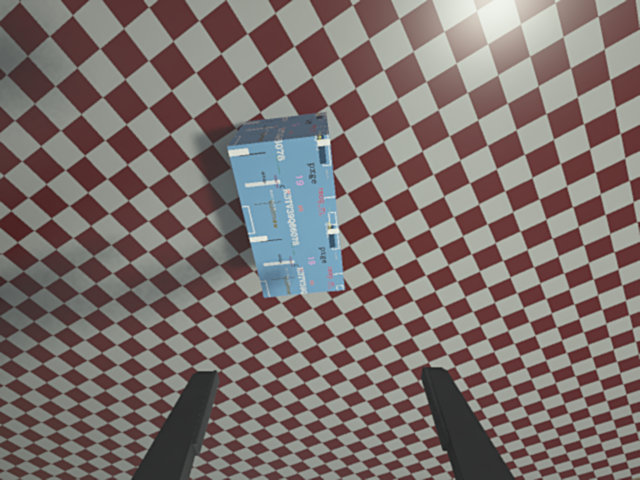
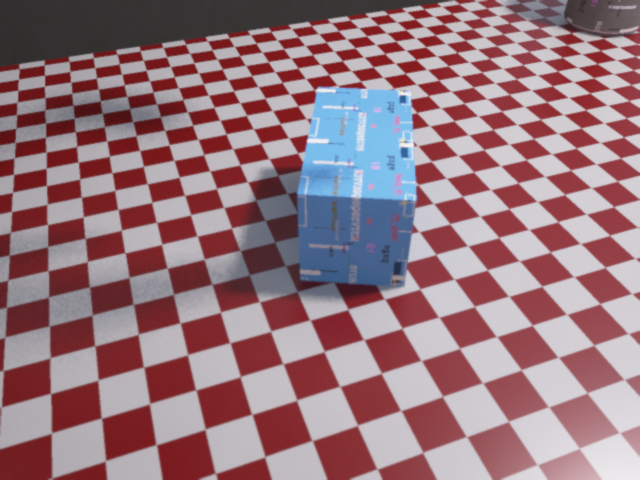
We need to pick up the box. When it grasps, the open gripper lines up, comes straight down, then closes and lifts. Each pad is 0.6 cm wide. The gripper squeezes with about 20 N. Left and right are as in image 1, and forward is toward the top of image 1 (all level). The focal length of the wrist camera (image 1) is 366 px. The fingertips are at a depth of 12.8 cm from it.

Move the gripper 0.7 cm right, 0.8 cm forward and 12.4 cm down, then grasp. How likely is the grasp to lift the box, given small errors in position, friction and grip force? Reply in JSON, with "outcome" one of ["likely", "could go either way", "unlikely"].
{"outcome": "unlikely"}

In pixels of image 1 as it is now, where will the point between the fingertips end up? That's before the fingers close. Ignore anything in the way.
[328, 204]

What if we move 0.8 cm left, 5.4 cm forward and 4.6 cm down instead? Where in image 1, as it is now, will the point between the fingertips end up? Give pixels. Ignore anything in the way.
[298, 179]

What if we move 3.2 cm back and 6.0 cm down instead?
[318, 322]

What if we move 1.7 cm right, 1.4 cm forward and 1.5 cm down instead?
[364, 314]

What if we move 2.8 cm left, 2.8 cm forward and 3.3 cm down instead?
[245, 254]
